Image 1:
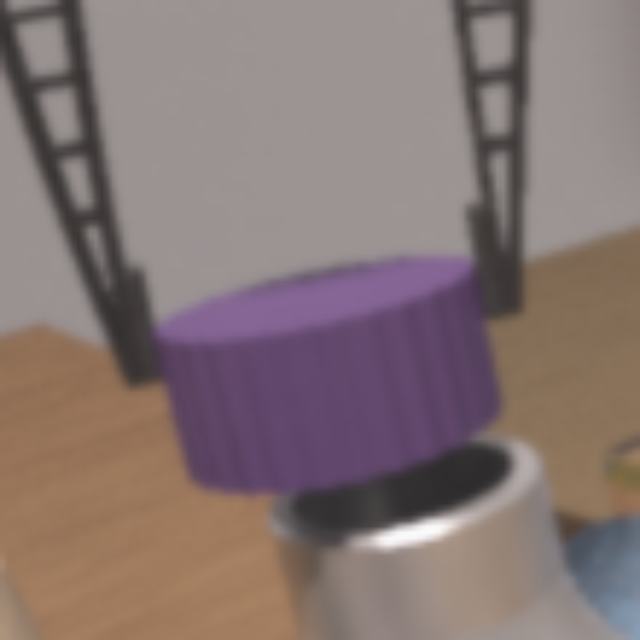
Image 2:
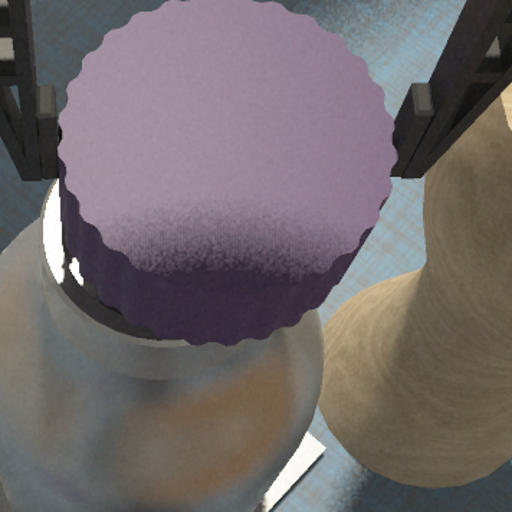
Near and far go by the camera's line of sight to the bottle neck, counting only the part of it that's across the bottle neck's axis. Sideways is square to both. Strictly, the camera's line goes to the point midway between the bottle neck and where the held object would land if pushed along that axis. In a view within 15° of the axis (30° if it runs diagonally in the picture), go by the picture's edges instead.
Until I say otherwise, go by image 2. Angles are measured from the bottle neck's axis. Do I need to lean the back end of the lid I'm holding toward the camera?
No.
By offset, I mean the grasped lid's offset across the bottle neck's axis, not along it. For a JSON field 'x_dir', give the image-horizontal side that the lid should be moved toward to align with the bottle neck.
left
